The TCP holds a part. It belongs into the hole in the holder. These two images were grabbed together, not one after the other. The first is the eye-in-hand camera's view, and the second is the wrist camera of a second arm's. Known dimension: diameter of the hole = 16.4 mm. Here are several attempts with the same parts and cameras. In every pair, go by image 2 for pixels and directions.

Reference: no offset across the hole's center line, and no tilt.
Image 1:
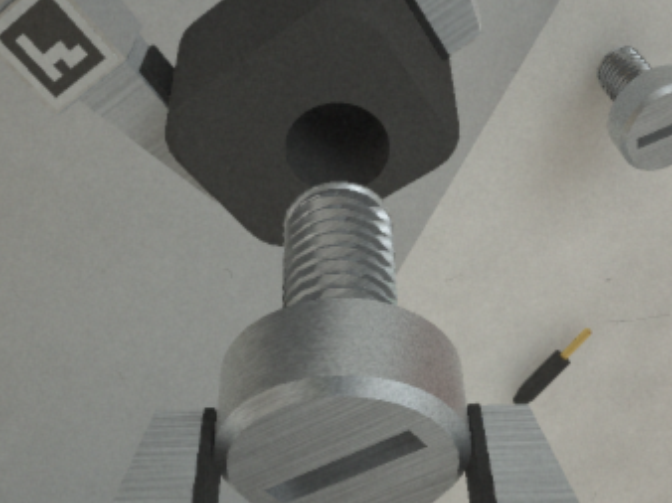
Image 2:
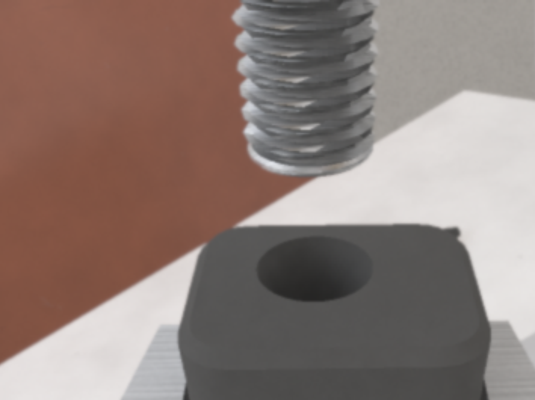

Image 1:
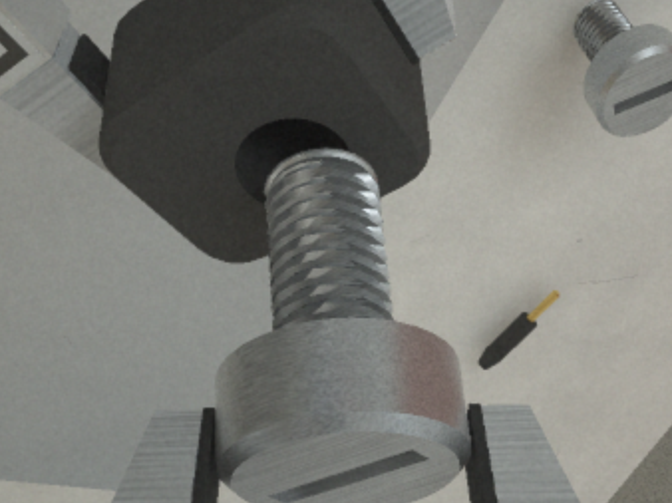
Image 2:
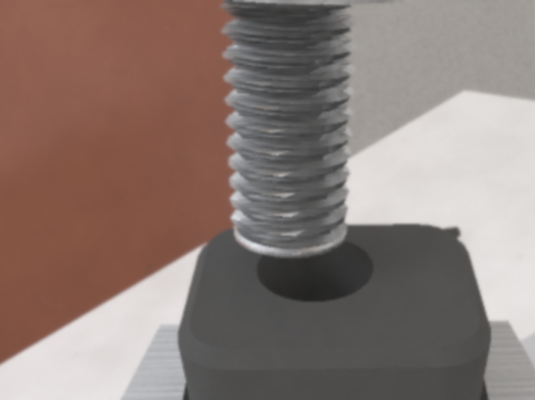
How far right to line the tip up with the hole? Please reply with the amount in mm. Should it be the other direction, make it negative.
+3.2
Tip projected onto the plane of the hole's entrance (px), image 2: (291, 260)
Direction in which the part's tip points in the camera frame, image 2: [-0.04, 0.83, 0.56]

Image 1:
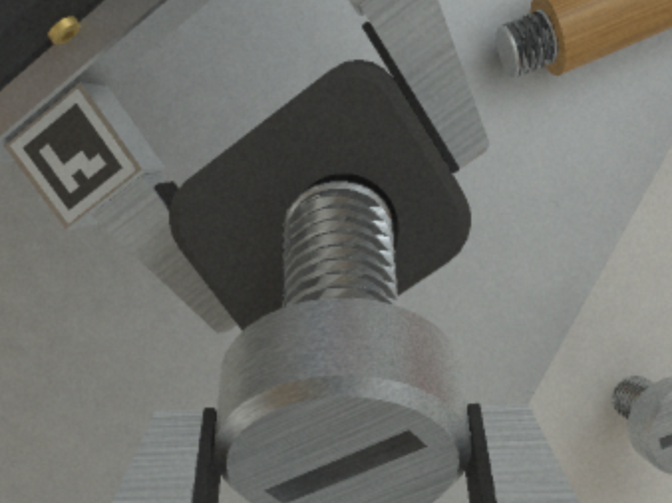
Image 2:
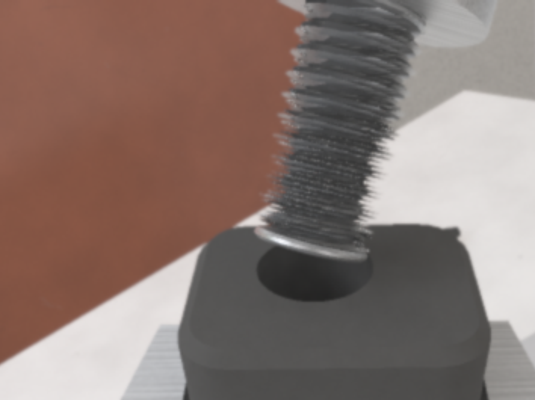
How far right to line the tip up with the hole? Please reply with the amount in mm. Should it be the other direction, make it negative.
+0.5
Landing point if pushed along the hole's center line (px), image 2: (311, 274)
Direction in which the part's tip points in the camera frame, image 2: [-0.24, 0.94, 0.25]
